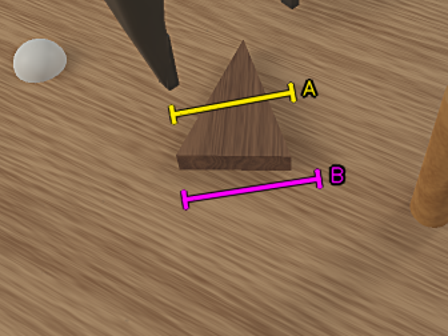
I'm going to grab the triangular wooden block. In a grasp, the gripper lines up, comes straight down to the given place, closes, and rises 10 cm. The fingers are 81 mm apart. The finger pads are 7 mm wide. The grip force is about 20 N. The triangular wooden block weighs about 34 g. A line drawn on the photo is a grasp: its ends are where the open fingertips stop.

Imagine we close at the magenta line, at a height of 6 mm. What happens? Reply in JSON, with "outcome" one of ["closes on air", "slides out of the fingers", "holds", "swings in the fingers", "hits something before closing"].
{"outcome": "closes on air"}
